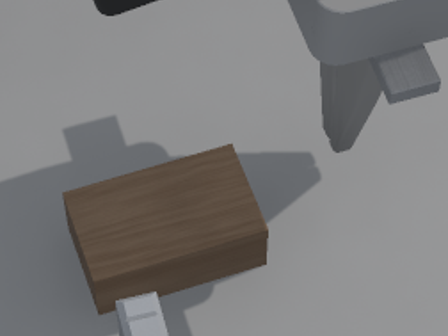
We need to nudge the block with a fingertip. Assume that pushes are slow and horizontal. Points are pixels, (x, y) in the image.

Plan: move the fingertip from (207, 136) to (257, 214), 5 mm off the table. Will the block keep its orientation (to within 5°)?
No.
